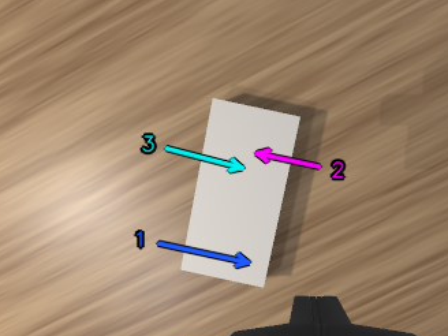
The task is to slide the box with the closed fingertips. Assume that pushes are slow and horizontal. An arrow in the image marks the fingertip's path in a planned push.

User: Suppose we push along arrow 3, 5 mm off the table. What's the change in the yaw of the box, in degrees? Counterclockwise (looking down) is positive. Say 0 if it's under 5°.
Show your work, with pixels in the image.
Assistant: The push goes from (166, 148) to (241, 167).
In the image, it goes mostly right.
The center of mass is at (241, 193).
The push's line passes above the center of mass.
Pushing right, above the center of mass, turns it clockwise.
Answer: -25
